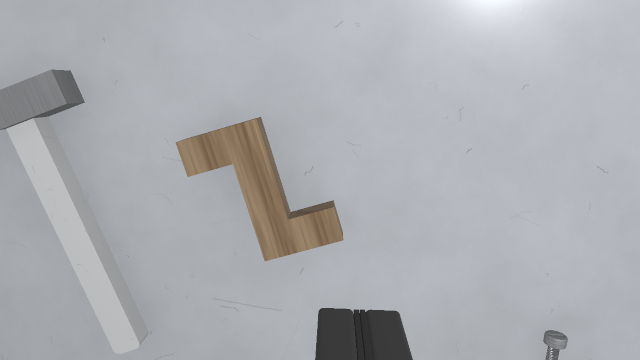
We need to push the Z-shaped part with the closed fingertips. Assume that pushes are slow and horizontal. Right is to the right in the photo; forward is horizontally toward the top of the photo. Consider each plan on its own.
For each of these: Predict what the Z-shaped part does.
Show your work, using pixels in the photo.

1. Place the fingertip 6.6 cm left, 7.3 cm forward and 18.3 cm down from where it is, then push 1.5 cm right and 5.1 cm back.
Center of mass: (262, 189)
Path: (245, 91) to (269, 167)
Looking along the push, its line passes 0.8 cm left of the center of mass.
Pushing on the left turns it clockwise.
Answer: It slides, and turns clockwise by about 15° (seen from above).

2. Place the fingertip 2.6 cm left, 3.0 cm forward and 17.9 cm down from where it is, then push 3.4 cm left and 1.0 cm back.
Center of mass: (262, 189)
Path: (305, 157) to (255, 171)
Looking along the push, its line passes 1.3 cm right of the center of mass.
Pushing on the right turns it counterclockwise.
Answer: It slides, and turns counterclockwise by about 20° (seen from above).

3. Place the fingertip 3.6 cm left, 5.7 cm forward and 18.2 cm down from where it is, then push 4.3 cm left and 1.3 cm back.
Center of mass: (262, 189)
Path: (290, 116) to (226, 135)
Looking along the push, its line passes 4.2 cm right of the center of mass.
Pushing on the right turns it counterclockwise.
Answer: It slides, and turns counterclockwise by about 30° (seen from above).

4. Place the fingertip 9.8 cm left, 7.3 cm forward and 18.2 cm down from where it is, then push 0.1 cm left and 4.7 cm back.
Center of mass: (262, 189)
Path: (196, 91) to (198, 163)
Looking along the push, its line passes 4.4 cm right of the center of mass.
Pushing on the right turns it counterclockwise.
Answer: It slides, and turns counterclockwise by about 20° (seen from above).

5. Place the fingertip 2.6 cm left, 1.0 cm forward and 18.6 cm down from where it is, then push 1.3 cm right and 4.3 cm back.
Center of mass: (262, 189)
Path: (307, 184) to (325, 244)
Looking along the push, its line passes 3.0 cm left of the center of mass.
Pushing on the left turns it clockwise.
Answer: It slides, and turns clockwise by about 20° (seen from above).

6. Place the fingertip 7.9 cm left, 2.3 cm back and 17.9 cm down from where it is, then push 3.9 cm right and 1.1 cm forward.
Center of mass: (262, 189)
Path: (230, 232) to (285, 217)
Looking along the push, its line passes 2.3 cm right of the center of mass.
Pushing on the right turns it counterclockwise.
Answer: It slides, and turns counterclockwise by about 35° (seen from above).
